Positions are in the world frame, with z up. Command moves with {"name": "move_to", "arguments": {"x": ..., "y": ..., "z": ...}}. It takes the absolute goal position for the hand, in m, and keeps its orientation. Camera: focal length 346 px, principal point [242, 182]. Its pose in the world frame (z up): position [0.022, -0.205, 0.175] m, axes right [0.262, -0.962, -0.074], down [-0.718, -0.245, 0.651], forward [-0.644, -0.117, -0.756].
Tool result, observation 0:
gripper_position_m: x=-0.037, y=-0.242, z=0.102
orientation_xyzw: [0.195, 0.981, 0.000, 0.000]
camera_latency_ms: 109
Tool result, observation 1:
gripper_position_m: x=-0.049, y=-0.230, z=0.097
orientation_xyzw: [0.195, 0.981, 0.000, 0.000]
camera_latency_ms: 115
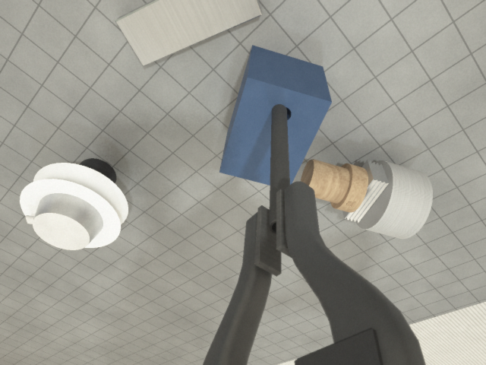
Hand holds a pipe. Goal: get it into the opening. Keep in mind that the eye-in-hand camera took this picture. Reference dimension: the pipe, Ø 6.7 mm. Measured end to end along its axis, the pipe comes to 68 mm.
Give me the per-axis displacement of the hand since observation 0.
x=-0.012, y=0.012, z=-0.005
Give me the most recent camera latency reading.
115 ms
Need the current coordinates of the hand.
x=-0.049, y=-0.230, z=0.097
